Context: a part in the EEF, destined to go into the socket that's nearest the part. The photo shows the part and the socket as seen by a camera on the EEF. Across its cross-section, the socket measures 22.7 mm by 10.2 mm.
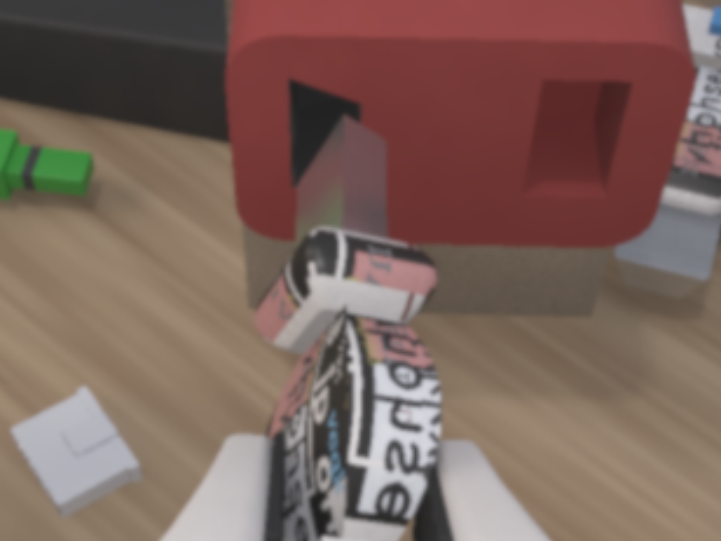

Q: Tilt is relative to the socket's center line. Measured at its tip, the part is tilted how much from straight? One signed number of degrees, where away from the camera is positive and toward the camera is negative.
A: -9.6°
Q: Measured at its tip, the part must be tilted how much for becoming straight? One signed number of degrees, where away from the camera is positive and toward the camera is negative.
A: +9.6°
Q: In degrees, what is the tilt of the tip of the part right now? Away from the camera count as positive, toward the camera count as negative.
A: -9.6°
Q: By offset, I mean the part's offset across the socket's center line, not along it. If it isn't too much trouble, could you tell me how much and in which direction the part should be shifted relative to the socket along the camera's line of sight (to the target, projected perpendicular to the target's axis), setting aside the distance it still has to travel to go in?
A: 3.8 mm away from the camera
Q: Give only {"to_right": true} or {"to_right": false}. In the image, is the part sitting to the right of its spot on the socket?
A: {"to_right": true}
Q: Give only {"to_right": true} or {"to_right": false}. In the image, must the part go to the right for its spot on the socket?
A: {"to_right": false}
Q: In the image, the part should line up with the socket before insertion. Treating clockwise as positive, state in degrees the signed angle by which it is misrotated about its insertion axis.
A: +20.7°
